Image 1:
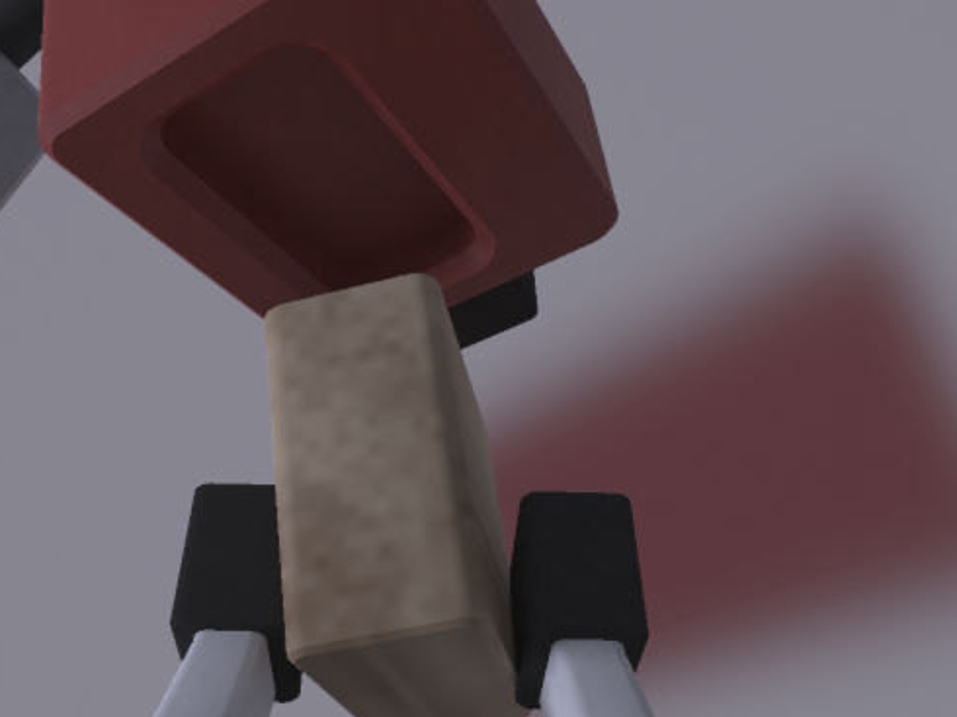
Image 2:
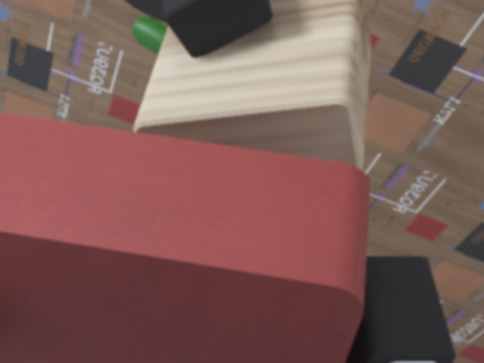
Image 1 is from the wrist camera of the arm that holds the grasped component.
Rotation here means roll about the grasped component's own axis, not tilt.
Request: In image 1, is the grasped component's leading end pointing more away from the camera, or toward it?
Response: away
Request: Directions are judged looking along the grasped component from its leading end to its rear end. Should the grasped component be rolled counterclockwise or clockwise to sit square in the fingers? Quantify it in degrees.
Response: 13° counterclockwise
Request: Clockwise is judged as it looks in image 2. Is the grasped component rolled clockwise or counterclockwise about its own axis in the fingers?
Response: clockwise
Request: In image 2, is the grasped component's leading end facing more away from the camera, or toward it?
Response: toward
